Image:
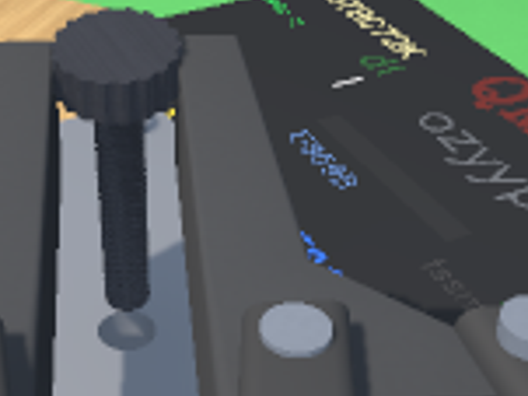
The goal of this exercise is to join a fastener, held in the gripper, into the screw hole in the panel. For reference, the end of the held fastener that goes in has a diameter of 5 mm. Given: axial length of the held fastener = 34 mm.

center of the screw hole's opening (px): (127, 330)
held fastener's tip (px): (127, 296)
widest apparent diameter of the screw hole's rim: 58 px
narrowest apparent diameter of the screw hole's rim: 40 px
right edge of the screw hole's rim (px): (156, 329)
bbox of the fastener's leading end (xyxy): [105, 280, 149, 312]
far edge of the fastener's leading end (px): (126, 279)
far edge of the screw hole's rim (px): (126, 311)
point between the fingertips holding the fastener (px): (116, 103)
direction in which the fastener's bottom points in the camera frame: [0.03, 0.76, 0.65]
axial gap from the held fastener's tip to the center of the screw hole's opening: 2.8 mm
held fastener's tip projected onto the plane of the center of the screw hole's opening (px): (128, 315)
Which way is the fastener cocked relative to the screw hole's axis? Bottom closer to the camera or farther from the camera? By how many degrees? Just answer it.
7° farther
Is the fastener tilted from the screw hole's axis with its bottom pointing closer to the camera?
no
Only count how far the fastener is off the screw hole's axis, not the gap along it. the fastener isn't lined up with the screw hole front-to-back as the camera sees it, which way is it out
back, away from the camera
